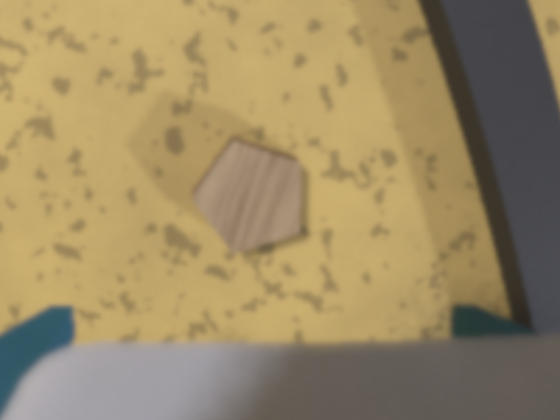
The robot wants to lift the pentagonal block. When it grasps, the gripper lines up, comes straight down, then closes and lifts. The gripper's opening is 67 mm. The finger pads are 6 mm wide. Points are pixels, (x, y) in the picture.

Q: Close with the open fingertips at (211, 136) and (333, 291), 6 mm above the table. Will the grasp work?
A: Yes
